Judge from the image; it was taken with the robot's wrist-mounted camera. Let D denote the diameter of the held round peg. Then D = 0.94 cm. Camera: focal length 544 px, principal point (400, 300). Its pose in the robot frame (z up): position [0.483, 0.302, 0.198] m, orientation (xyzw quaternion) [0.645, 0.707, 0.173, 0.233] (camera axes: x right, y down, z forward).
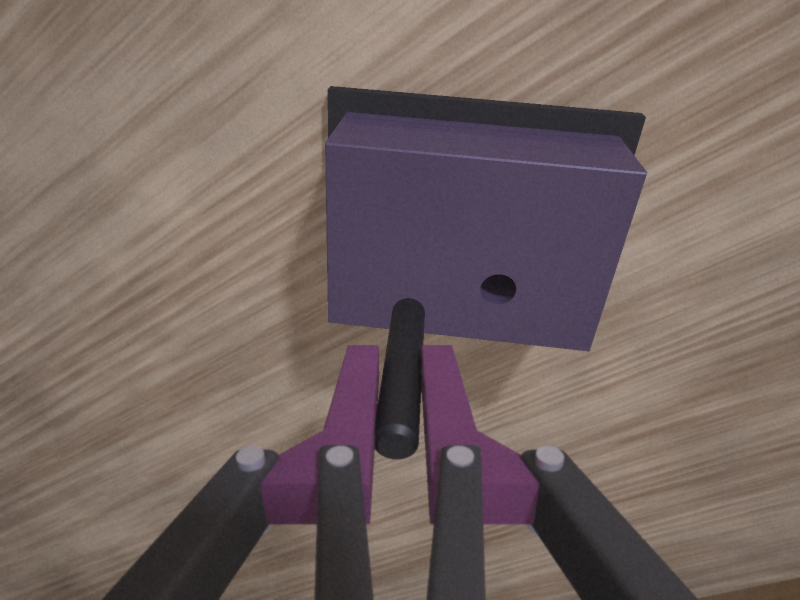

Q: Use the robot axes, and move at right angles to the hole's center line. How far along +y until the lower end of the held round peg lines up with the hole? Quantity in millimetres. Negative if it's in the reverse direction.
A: 28

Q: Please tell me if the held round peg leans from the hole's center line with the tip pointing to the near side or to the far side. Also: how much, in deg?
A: far side, 5 deg

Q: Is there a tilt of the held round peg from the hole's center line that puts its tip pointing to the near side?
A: no

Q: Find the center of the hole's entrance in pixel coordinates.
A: (498, 289)

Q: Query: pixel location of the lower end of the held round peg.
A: (408, 310)

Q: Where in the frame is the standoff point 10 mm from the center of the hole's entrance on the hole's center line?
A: (499, 306)

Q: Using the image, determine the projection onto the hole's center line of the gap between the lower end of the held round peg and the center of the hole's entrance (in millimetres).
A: 28 mm

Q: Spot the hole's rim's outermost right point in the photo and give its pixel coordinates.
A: (516, 290)

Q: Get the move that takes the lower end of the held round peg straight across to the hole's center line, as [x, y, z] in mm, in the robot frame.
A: [7.1, 28.0, 0.0]

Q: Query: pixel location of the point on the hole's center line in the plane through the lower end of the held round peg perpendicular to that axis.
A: (502, 340)

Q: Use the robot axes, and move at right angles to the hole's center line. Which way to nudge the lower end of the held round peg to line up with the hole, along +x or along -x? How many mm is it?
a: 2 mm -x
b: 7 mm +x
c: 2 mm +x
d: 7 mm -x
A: b

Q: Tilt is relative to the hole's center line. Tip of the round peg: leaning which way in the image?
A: Left

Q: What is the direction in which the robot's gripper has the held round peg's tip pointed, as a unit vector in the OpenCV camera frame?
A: [0.06, -0.47, 0.88]

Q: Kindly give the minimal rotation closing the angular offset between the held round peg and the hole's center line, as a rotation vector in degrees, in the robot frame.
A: [2, 5, 0]

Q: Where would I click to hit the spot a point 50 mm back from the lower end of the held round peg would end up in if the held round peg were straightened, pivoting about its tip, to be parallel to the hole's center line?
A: (386, 443)

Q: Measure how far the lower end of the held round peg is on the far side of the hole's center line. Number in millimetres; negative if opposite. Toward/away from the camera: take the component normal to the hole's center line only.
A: -9

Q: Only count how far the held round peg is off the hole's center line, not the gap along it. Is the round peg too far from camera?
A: No

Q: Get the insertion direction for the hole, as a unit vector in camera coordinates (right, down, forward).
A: [0.11, -0.54, 0.83]

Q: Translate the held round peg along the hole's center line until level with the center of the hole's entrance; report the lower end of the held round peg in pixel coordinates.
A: (416, 262)

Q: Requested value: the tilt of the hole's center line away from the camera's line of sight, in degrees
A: 32 deg

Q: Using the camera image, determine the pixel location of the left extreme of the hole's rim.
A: (480, 289)
